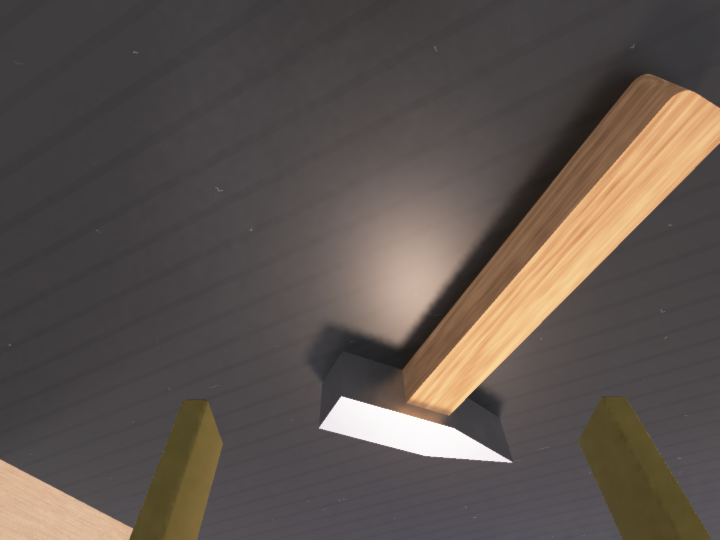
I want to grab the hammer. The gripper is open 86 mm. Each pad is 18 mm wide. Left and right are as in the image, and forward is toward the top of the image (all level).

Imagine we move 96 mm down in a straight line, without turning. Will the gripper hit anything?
No
